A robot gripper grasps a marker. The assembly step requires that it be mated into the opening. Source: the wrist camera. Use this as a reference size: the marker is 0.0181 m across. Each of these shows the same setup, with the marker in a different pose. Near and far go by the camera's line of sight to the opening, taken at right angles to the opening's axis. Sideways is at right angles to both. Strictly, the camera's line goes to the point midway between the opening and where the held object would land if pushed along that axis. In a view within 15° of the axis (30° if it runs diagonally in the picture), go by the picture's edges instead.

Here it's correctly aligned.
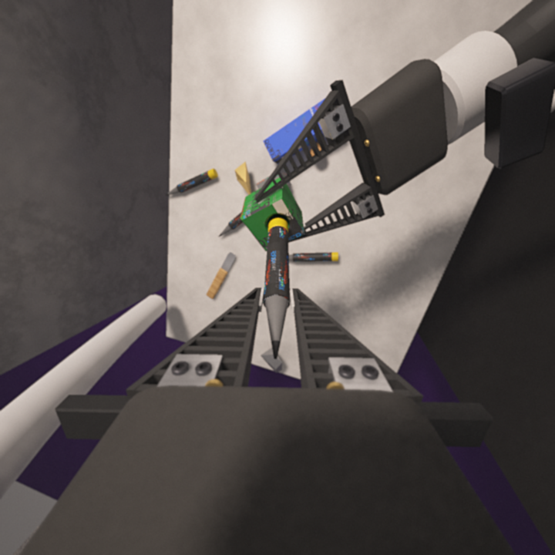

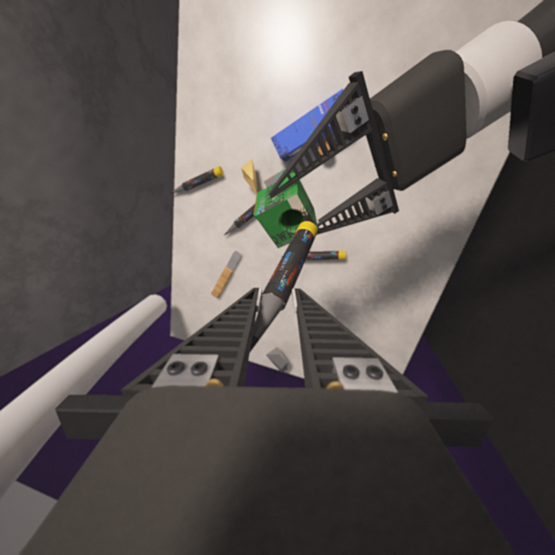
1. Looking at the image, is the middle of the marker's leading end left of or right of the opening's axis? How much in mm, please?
right, 13.7 mm
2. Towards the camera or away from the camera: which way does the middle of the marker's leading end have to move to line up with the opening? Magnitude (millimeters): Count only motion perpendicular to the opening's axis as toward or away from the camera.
towards, 7.6 mm
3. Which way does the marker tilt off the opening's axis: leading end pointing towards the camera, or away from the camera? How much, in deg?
away, 3 deg
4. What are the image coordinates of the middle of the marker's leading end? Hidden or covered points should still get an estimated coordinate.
(308, 229)
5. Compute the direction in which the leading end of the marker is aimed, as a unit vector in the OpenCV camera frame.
[0.34, -0.66, 0.67]
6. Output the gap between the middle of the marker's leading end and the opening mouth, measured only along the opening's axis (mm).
5.6 mm

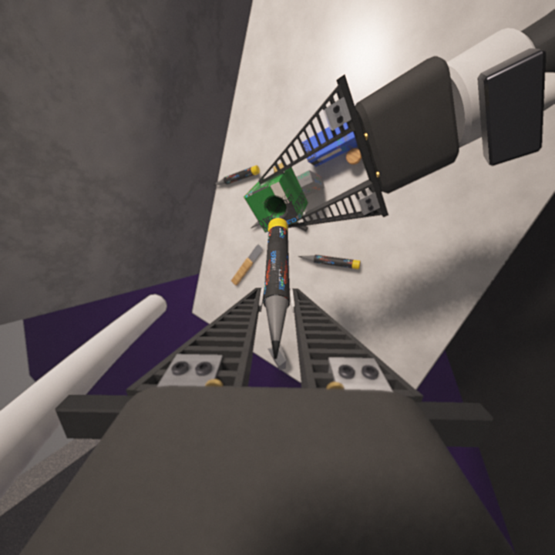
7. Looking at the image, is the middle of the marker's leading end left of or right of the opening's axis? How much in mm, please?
right, 11.6 mm
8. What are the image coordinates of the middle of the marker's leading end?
(278, 226)
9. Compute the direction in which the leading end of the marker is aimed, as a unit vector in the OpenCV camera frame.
[0.01, -0.71, 0.70]
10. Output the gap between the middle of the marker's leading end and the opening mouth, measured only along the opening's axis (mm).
27.4 mm

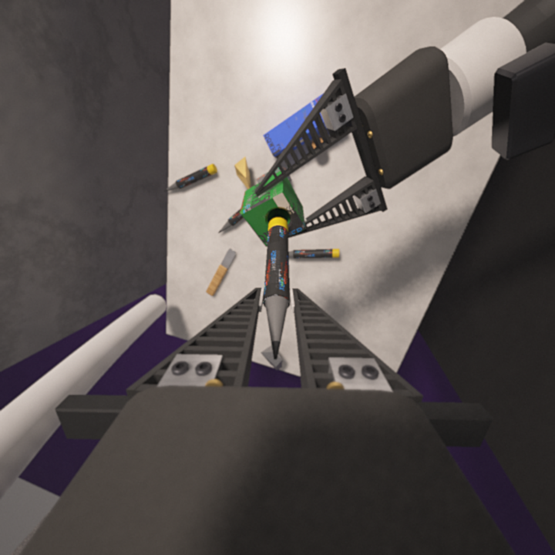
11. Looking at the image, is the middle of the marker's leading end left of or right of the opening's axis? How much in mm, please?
left, 0.4 mm
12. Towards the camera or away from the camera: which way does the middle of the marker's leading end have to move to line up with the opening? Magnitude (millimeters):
towards, 5.5 mm
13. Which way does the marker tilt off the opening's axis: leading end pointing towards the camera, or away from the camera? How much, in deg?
0 deg
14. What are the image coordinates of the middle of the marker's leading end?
(278, 225)
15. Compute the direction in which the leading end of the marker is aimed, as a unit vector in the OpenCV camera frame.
[0.01, -0.72, 0.70]
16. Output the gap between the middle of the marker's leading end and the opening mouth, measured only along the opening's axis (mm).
1.8 mm

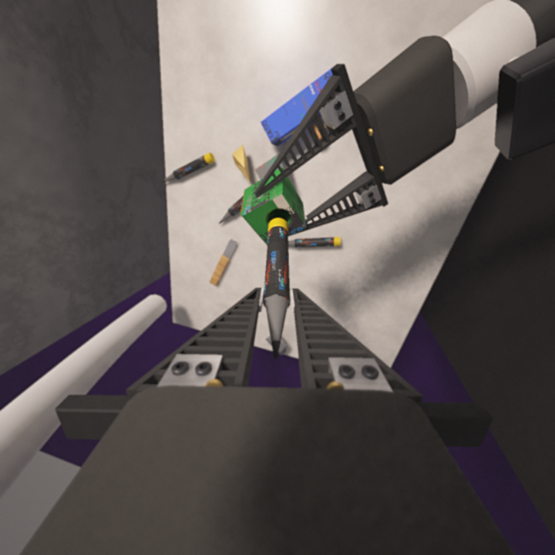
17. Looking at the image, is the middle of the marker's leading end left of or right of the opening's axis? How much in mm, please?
left, 1.0 mm
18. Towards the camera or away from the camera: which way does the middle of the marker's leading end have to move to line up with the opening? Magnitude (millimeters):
towards, 5.3 mm
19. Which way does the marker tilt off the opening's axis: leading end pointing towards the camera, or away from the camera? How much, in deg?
away, 5 deg
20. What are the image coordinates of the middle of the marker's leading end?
(278, 226)
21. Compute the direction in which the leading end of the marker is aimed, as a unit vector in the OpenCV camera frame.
[0.01, -0.71, 0.70]
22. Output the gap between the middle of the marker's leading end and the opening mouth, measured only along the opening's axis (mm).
2.7 mm

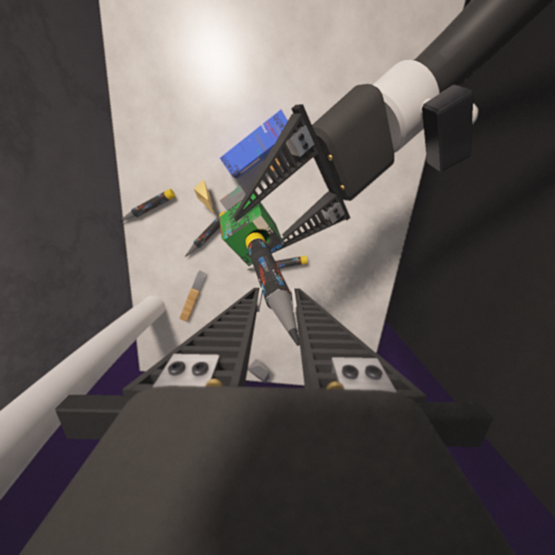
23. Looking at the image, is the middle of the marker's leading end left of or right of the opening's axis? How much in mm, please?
left, 4.6 mm
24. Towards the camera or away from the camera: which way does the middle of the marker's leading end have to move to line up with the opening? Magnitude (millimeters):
away, 0.9 mm
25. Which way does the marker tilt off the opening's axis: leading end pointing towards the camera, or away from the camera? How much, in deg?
away, 9 deg
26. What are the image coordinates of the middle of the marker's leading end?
(254, 241)
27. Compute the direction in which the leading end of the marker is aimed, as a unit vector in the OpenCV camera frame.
[-0.25, -0.54, 0.80]
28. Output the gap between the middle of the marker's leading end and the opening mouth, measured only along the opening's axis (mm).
1.7 mm
